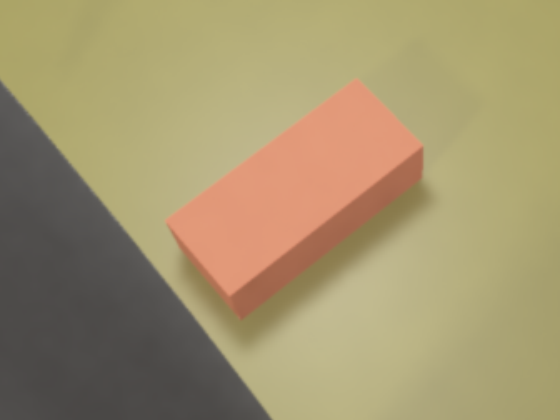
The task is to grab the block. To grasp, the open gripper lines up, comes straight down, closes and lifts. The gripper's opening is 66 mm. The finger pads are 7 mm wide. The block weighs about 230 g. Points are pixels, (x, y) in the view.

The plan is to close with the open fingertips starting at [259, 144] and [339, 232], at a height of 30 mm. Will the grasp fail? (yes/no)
no
